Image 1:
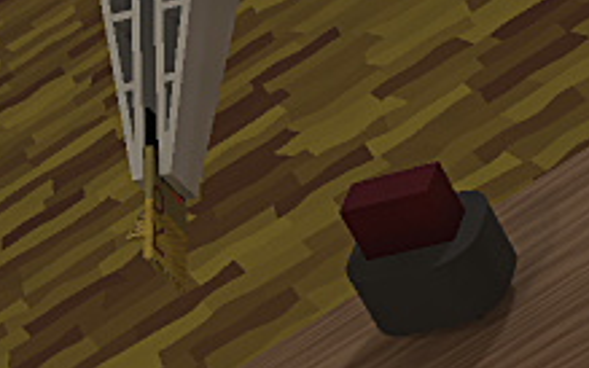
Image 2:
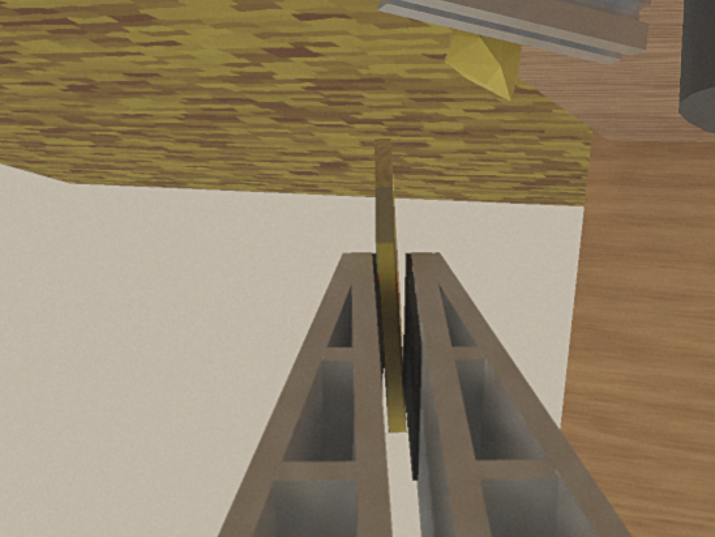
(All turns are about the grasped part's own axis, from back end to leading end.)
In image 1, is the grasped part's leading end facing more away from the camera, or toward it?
Toward

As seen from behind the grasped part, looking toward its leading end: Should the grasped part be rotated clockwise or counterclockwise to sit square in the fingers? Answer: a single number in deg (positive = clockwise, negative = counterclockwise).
4

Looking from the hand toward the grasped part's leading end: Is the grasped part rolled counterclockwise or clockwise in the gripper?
Counterclockwise

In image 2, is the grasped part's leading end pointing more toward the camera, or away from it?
Away

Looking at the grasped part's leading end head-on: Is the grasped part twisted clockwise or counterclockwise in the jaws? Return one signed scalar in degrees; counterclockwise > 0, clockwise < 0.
-4

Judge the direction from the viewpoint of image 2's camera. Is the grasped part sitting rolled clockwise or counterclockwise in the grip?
Counterclockwise
